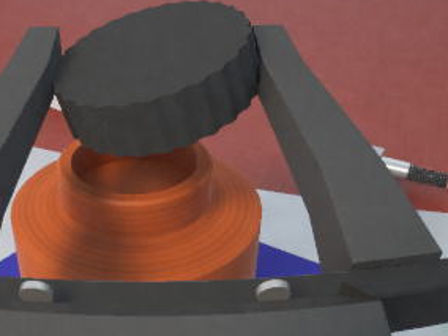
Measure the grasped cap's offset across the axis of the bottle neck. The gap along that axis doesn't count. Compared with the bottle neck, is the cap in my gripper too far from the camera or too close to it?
It's too close to the camera.
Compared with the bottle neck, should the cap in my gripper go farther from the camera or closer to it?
It should go farther from the camera.
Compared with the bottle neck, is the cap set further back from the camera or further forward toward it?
Further forward
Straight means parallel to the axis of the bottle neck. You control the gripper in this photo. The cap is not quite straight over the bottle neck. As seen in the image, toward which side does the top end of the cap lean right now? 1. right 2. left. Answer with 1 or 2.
2
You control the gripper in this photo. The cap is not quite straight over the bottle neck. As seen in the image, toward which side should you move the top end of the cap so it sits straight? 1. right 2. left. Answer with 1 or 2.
1
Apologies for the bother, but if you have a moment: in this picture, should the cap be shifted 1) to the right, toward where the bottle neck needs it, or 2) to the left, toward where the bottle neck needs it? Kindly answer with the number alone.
2
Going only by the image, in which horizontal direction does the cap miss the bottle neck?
Rightward
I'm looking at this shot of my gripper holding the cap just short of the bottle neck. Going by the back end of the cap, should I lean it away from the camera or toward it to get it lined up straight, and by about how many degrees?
Away from the camera, 7°
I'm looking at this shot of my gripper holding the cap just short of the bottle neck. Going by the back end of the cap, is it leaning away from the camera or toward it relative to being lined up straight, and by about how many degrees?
Toward the camera, 7°
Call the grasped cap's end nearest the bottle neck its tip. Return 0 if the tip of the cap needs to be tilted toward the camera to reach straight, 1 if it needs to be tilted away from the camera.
0
